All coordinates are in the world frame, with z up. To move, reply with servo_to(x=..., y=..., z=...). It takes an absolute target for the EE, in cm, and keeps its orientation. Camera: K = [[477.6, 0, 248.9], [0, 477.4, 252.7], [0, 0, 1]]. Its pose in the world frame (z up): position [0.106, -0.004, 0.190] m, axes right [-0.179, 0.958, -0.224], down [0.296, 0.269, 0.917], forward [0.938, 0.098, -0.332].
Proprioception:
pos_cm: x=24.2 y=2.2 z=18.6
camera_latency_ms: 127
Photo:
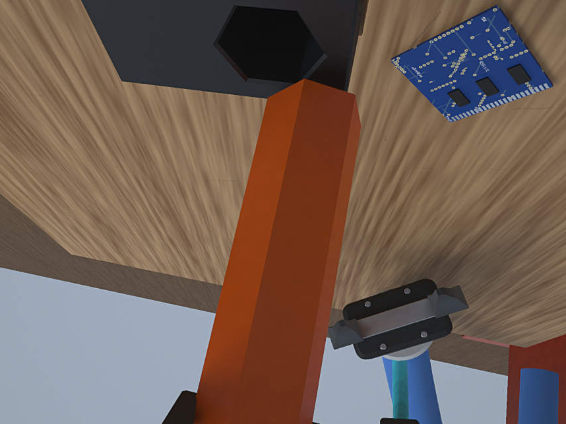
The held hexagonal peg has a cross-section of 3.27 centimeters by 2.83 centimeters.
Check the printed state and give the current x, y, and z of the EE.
x=24.2 y=2.2 z=18.6
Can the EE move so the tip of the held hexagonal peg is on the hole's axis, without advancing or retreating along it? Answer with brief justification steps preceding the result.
Now at x=24.2 y=2.2 z=18.6
Move by x=-1.4 y=-2.0 z=0.0
x: 24.2 - 1.4 = 22.8
y: 2.2 - 2.0 = 0.2
z: 18.6 + 0.0 = 18.6
Answer: servo_to(x=22.8, y=0.2, z=18.6)
